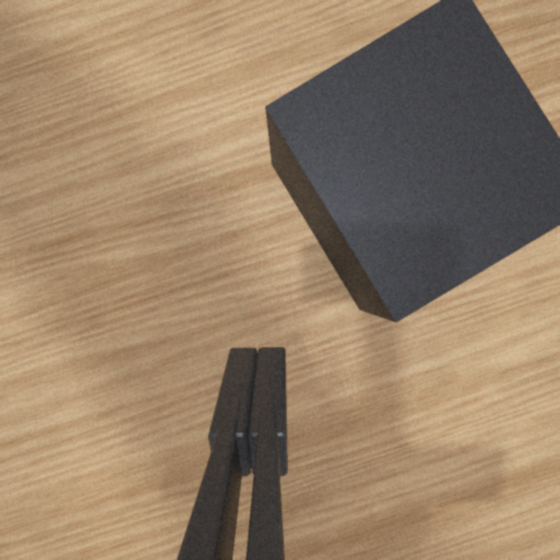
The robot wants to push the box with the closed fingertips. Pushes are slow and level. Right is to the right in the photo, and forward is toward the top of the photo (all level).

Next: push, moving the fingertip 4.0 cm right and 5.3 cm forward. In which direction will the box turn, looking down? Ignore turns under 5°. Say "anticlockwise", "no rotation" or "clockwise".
no rotation

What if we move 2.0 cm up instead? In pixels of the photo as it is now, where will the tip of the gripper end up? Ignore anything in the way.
(252, 384)

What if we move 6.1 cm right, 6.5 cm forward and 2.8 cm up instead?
(479, 150)

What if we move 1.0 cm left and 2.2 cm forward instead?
(231, 306)
